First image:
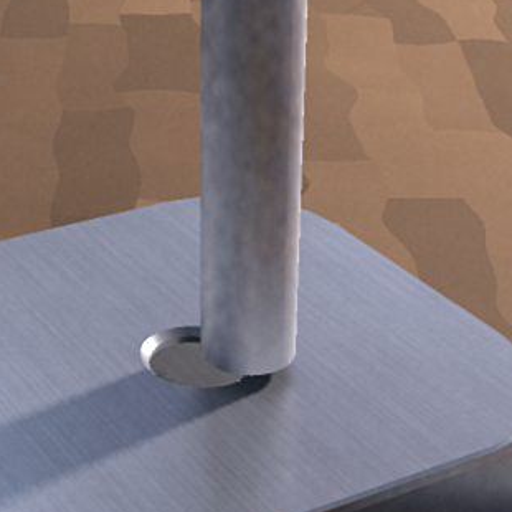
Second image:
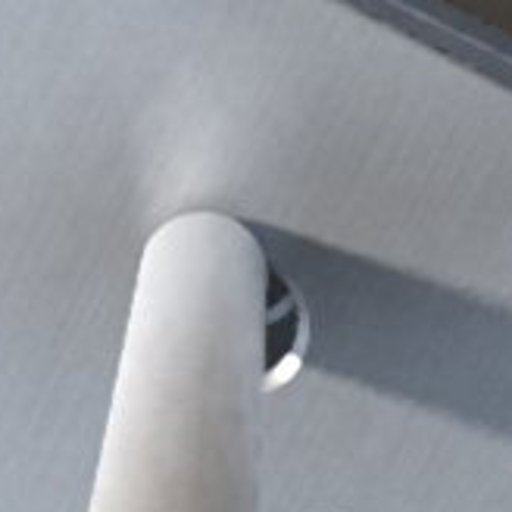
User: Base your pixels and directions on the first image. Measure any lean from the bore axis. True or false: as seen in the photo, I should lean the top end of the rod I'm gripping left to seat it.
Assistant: False
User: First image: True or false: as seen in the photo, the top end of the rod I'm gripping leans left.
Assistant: True
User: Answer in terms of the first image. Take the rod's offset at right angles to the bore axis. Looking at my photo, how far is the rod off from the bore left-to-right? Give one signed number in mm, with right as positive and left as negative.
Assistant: +5 mm
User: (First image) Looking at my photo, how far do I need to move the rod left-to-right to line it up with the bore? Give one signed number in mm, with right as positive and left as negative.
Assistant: -5 mm
